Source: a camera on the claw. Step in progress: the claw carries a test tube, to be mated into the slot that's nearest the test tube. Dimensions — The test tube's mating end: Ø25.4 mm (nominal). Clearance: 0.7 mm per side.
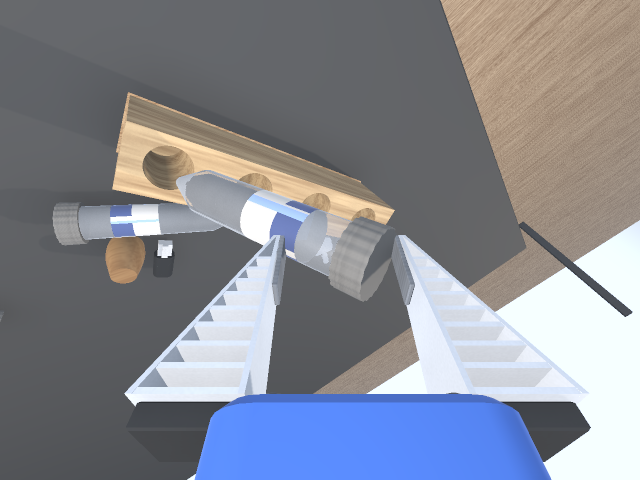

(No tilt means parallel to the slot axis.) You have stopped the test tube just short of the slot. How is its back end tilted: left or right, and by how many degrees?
Right, 30°
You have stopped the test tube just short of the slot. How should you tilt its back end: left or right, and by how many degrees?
Left, 30°
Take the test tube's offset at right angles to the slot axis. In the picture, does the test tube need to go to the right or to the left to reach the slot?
It needs to go to the left.
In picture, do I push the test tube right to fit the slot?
No
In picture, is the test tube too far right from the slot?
Yes
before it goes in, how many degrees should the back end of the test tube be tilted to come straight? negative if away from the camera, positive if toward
-4°
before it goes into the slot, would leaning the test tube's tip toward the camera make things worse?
no
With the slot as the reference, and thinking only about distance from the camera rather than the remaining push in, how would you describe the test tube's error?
Further from the camera than the target
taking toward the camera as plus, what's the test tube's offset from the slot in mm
-8 mm
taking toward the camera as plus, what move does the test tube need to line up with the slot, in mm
+8 mm
